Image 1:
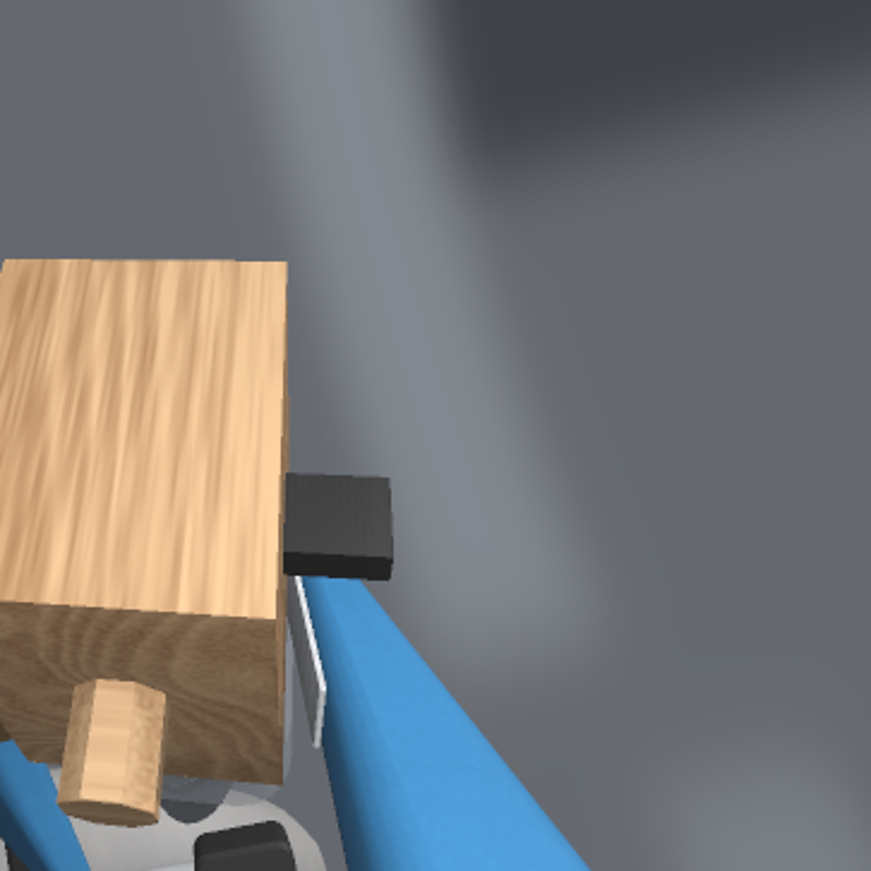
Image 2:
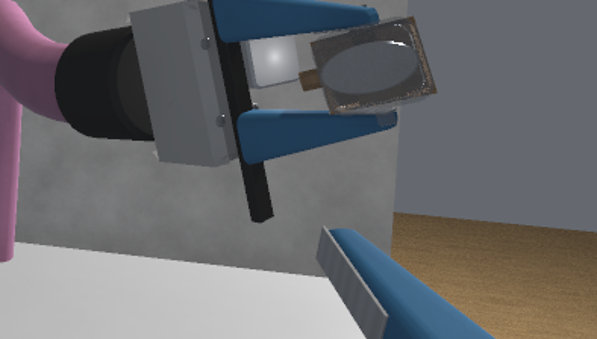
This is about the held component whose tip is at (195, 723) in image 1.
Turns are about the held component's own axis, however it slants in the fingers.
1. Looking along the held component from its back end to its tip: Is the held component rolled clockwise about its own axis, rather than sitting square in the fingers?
Yes
